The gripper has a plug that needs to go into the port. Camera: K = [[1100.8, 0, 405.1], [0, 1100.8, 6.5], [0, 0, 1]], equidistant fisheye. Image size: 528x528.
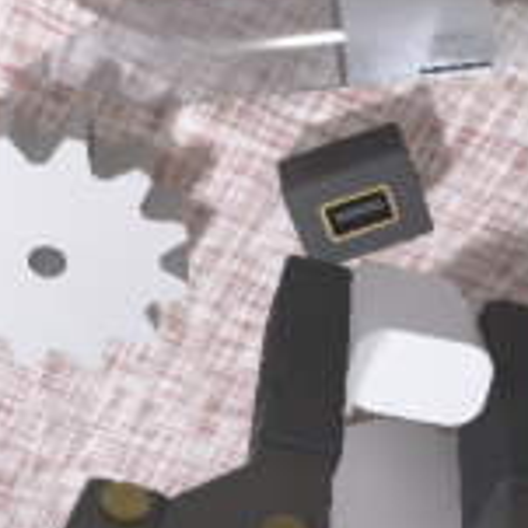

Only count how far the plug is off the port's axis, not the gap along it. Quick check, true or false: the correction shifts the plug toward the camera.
False

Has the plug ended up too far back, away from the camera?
No

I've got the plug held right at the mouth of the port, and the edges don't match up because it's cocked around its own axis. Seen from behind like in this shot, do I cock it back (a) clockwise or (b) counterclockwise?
b

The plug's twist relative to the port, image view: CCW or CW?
CW

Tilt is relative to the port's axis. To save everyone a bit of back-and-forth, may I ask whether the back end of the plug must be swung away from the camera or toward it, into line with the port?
Away

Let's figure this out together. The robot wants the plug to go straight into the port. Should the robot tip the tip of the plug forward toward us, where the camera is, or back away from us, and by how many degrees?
Forward toward us, 18 degrees.

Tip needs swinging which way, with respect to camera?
Toward the camera.
